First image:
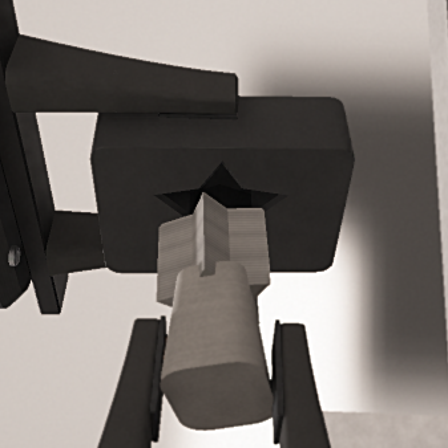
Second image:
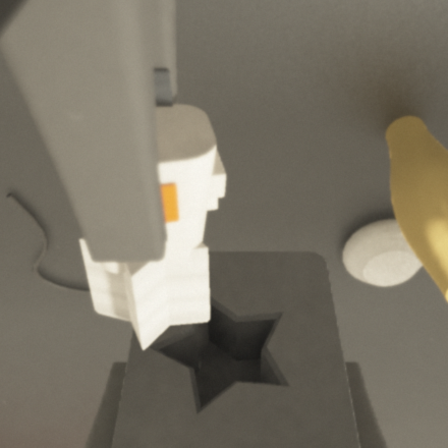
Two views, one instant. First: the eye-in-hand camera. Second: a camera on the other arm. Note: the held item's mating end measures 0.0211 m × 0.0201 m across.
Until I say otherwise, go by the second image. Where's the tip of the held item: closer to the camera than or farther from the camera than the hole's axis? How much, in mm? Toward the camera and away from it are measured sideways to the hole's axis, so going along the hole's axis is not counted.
0.1 mm closer

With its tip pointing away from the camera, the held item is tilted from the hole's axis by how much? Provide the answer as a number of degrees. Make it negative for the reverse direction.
-1.2

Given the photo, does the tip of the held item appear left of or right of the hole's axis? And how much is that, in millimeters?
12.7 mm left

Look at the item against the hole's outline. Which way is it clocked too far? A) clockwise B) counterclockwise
B

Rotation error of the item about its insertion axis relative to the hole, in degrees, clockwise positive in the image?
-12.7
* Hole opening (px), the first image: [221, 209]
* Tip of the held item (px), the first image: [214, 226]
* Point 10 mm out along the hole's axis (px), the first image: [221, 244]
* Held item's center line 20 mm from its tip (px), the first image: [217, 312]
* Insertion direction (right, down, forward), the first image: [-0.04, -0.68, 0.74]
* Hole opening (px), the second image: [224, 346]
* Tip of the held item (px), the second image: [156, 303]
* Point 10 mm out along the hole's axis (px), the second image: [224, 315]
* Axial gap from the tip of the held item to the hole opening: 15.4 mm
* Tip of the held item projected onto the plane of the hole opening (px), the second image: [163, 353]
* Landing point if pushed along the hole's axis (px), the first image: [214, 171]
